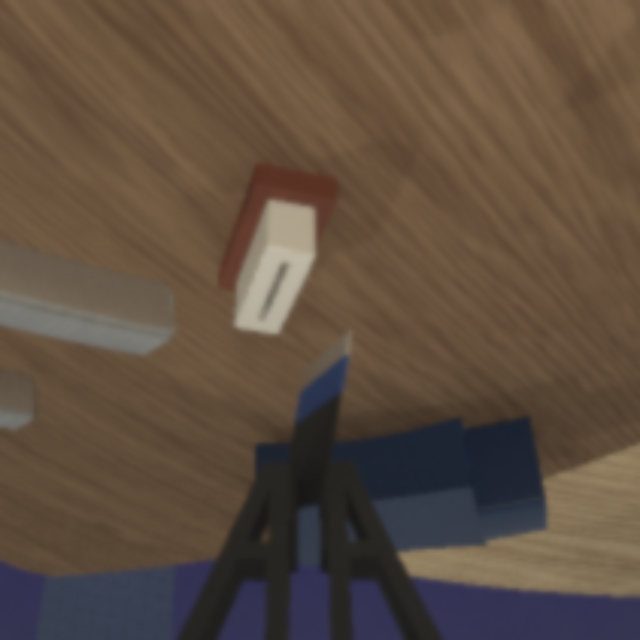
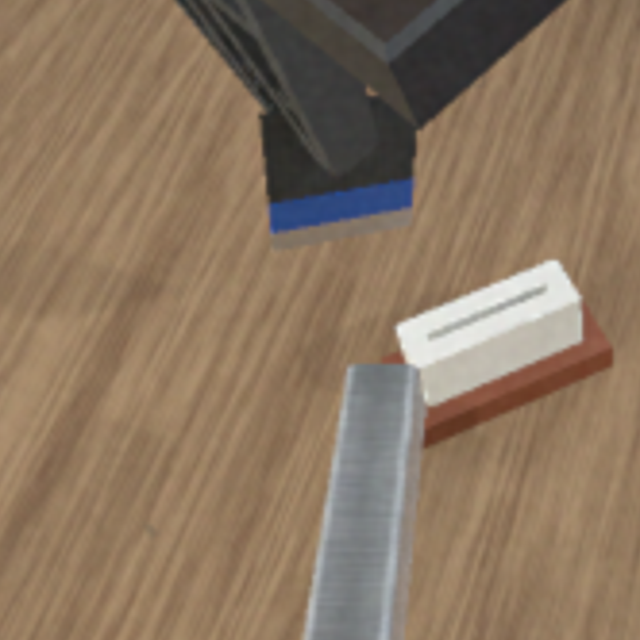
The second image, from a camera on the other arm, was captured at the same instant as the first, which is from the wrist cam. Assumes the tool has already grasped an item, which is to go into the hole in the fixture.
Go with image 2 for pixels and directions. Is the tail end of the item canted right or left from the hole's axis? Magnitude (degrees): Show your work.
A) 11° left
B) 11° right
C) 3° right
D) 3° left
Leading end at x=342, y=236
10 mm back along its center line: x=342, y=190
If it were straight, that would be at x=325, y=186
The difference has a component of 15.2 px right
At about 7.88 px/mm, that's 15.2 / 7.88 = 1.9 mm
Its tail end leans asin(1.9 / 10) = 11° that way, so its leading end points left
Final answer: B
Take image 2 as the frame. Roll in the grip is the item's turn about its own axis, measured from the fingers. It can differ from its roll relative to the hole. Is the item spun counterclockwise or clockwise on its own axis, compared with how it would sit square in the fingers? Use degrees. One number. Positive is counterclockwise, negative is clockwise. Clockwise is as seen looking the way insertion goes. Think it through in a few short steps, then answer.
Across its leading end, its midline runs from x=274, y=249 to x=409, y=224
Square in the fingers, that would run from x=285, y=269 to x=397, y=205
So it's rolled about 22° clockwise
Final answer: -22
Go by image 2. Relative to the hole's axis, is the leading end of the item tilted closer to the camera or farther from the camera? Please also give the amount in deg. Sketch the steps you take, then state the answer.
If it were straight, the item would be seen about 42° from end-on
It's seen about 36° from end-on
Its tail end leans 42 - 36 = 6° closer to the camera, so its leading end points farther from the camera
Final answer: Farther, 6°
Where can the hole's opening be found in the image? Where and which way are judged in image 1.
x=272, y=294
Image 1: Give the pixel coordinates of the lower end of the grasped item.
x=327, y=352
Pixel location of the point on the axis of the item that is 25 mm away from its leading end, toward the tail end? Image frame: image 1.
x=299, y=501
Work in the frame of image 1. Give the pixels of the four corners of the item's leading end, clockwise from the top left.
x=304, y=369, x=348, y=331, x=352, y=332, x=308, y=370
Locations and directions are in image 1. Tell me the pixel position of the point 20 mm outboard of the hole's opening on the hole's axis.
x=270, y=386
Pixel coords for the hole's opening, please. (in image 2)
x=487, y=311
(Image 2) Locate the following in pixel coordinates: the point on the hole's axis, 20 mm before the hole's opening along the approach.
x=471, y=225
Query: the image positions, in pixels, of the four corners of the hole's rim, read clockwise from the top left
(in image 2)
x=425, y=332, x=544, y=282, x=548, y=289, x=429, y=340
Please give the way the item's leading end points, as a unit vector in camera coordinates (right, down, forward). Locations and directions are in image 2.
[-0.17, 0.44, 0.88]
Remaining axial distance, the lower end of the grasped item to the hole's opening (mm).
21.9 mm
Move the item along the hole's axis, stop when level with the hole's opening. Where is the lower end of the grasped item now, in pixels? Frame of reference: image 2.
x=374, y=329
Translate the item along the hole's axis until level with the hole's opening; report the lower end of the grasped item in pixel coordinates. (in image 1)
x=324, y=246
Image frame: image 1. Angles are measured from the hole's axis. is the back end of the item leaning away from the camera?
yes
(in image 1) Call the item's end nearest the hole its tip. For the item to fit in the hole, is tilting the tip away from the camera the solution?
Yes
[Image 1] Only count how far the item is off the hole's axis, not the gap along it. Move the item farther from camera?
Yes
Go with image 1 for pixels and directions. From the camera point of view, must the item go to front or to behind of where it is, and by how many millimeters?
To behind, 14.7 mm
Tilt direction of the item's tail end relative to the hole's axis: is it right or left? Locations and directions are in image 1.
Left
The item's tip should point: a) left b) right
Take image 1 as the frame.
a
